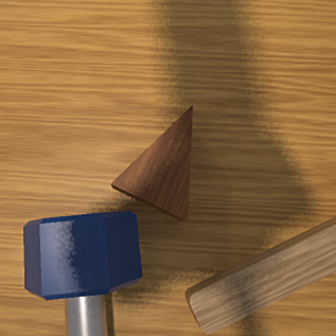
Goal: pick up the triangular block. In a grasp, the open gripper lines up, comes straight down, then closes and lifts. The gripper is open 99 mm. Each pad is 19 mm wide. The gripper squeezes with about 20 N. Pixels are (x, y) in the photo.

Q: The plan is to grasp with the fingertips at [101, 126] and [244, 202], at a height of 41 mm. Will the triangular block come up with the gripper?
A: No.
